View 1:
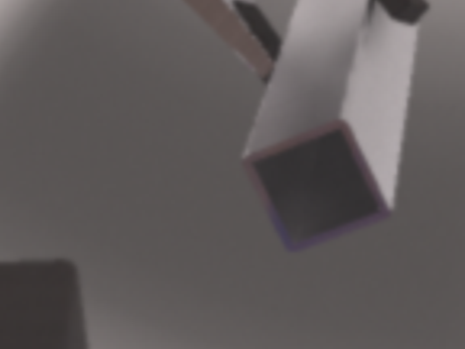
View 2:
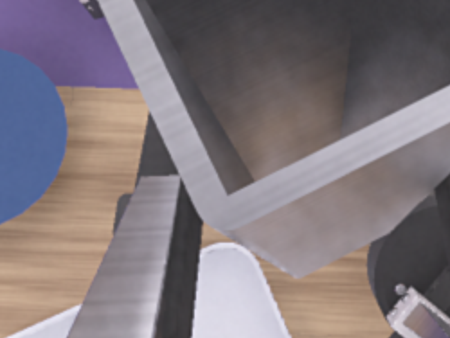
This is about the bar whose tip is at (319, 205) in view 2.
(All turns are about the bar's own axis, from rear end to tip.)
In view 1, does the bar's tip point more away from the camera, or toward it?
Toward
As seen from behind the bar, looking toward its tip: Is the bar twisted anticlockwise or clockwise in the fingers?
Anticlockwise
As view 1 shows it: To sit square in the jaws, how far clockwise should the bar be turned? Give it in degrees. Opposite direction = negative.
-24
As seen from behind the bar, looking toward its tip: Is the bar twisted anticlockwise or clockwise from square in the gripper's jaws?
Anticlockwise
